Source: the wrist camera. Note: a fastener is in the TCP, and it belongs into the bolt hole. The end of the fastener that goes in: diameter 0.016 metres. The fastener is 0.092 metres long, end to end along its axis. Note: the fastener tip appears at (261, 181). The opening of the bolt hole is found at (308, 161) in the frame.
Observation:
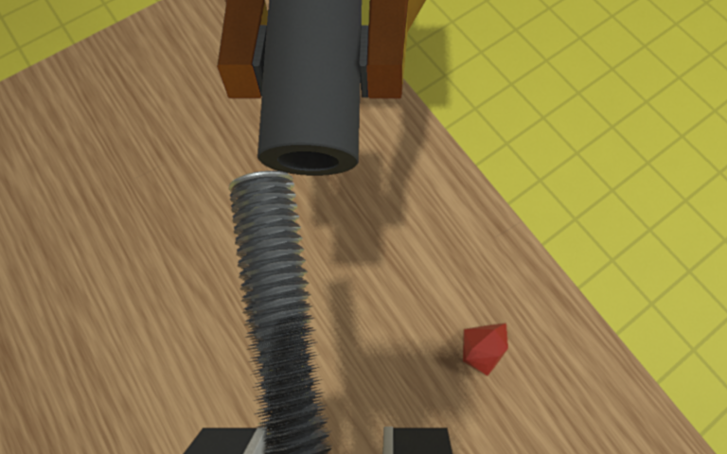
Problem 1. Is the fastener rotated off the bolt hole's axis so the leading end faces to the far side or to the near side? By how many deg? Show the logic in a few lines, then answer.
If it were straight, the fastener would be seen about 74° from end-on
It's seen about 71° from end-on
Its back end leans 74 - 71 = 3° to the near side, so its leading end points to the far side
Final answer: Far side, 3°

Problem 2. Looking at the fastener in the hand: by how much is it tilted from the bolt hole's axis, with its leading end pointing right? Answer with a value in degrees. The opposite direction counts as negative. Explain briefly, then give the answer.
Leading end at (261, 181)
50 mm back along its center line: (289, 396)
If it were straight, that would be at (245, 400)
The difference has a component of 43.9 px right
At about 4.69 px/mm, that's 43.9 / 4.69 = 9.4 mm
Its back end leans asin(9.4 / 50) = 11° that way, so its leading end points left
Final answer: -11

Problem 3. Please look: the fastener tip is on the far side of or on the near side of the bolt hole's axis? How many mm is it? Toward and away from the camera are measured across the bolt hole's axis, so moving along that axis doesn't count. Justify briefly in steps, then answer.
Leading end at (261, 181), bolt hole at (308, 161)
Gap along the axis ≈ 8.4 mm
Pushed straight in, it lands at (263, 149)
Its miss has a component of 9.6 px to the near side
Scale that way ≈ 1.26 px/mm
Offset = 9.6 / 1.26 = 7.6 mm
Final answer: Near side, 7.6 mm

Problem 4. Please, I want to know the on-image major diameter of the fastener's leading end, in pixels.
61 px

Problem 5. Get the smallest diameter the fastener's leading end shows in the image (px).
19 px

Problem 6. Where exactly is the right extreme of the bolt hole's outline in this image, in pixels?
(339, 163)

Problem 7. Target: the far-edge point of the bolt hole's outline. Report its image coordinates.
(306, 170)

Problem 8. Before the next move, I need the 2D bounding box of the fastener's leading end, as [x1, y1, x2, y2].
[230, 170, 290, 191]

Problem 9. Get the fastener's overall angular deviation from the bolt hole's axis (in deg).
11°
